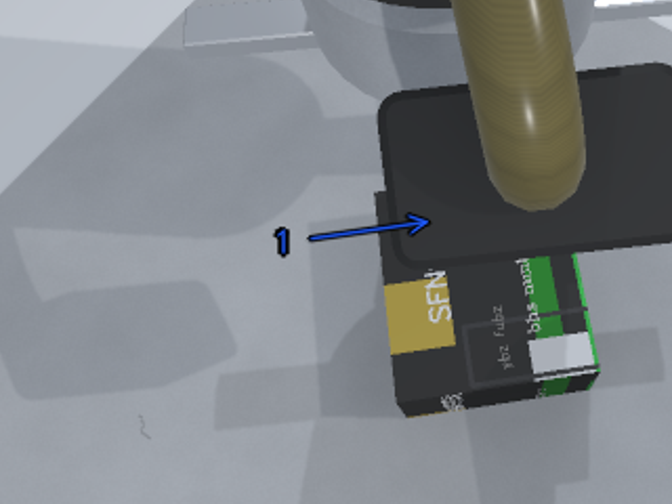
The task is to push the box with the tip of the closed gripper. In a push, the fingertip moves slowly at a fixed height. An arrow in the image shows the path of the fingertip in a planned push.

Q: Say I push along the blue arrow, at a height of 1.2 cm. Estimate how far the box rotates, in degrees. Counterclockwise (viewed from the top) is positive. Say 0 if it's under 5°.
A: -18

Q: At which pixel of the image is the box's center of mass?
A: (482, 292)

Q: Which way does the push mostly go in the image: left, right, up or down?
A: right

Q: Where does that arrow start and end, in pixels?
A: From (310, 238) to (426, 222)
